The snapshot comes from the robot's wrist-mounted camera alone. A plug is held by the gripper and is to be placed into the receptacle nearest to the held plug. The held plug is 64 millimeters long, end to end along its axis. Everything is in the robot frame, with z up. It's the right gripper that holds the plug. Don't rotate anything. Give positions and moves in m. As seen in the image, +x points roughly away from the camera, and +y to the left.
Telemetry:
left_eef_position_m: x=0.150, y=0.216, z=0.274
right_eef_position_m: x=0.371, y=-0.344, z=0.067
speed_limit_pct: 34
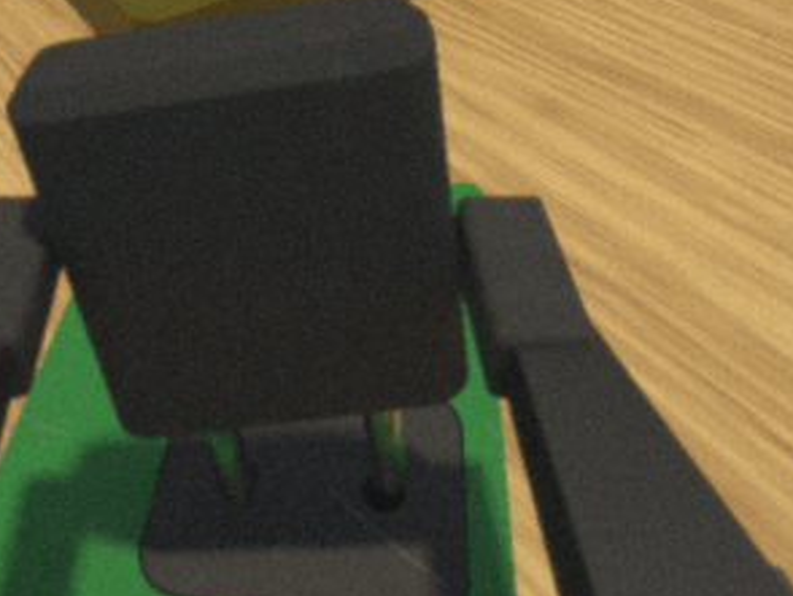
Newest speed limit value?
34%
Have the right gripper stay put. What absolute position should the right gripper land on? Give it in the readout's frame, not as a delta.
x=0.371, y=-0.344, z=0.067
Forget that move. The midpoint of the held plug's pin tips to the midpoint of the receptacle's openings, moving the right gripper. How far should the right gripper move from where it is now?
x=0.003, y=0.001, z=-0.003
